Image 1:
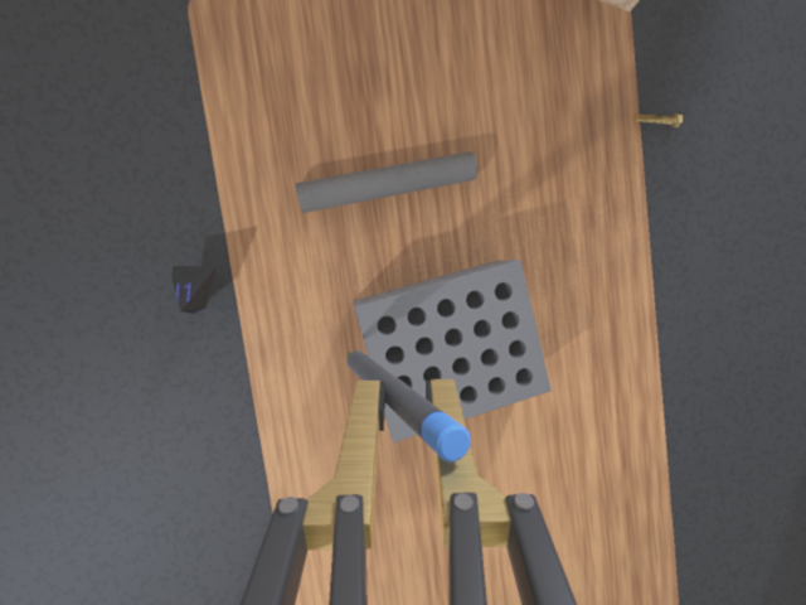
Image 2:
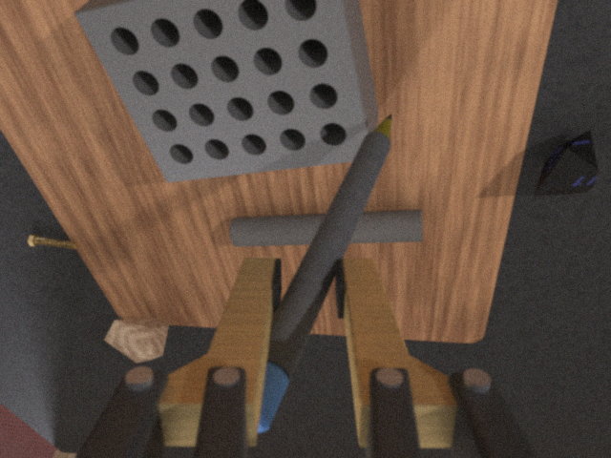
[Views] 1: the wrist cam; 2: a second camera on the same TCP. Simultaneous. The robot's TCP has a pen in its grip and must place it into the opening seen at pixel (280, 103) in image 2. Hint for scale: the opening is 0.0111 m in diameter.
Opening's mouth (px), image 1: [424, 346]
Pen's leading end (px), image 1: [347, 352]
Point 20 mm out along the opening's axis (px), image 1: [432, 353]
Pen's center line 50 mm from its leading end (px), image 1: [372, 374]
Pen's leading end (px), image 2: [390, 115]
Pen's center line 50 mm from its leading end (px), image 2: [353, 194]
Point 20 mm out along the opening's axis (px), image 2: [270, 130]
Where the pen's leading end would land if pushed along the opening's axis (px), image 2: [391, 109]
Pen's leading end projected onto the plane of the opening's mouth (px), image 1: [347, 351]

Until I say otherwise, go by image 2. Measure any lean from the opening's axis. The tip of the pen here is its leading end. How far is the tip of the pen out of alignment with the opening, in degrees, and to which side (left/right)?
12 degrees, right

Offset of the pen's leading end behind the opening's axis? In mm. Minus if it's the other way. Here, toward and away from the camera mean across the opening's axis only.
-7.3

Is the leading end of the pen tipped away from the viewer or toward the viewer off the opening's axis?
Toward
